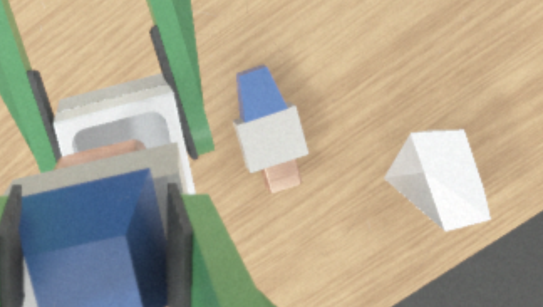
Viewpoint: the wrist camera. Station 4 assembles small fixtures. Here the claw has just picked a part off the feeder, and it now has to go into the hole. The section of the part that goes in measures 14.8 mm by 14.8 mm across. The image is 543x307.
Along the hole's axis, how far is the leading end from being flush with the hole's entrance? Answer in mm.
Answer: Hard to tell when looking along the axis: roughly 0 to 18 mm. A look from the side would settle it.
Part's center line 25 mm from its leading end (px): [99, 231]

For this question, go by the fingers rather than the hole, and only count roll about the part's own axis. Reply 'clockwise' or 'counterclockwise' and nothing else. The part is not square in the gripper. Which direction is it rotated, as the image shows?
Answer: counterclockwise
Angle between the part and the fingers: 4°

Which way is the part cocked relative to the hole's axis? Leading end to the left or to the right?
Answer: Right
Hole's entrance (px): [127, 167]
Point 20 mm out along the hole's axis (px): [130, 191]
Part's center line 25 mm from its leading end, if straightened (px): [111, 227]
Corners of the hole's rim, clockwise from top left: [68, 132], [163, 107], [184, 201], [92, 224]
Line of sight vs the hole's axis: 11°

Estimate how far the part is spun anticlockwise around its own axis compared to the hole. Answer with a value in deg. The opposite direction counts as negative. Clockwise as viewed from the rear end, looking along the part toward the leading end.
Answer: -1

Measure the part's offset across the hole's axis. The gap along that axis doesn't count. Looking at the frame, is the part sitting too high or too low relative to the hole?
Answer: Too low

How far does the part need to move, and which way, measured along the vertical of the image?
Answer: 2.1 mm toward the top
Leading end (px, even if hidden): [109, 190]

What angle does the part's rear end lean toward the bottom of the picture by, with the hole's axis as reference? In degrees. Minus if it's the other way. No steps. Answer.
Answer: 1

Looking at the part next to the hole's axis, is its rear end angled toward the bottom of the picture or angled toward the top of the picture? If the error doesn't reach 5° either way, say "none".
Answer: none
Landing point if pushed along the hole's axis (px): [108, 179]
